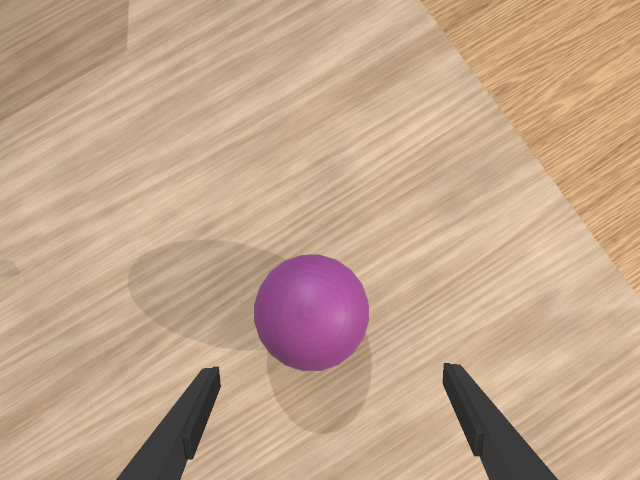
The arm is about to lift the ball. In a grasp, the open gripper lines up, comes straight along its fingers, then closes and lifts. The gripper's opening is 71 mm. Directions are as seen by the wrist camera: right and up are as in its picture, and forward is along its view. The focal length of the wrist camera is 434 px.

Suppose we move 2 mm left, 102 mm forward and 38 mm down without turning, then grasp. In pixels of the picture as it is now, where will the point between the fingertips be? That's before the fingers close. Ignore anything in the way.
[322, 385]

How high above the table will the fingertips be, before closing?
25 mm

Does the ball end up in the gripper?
No.
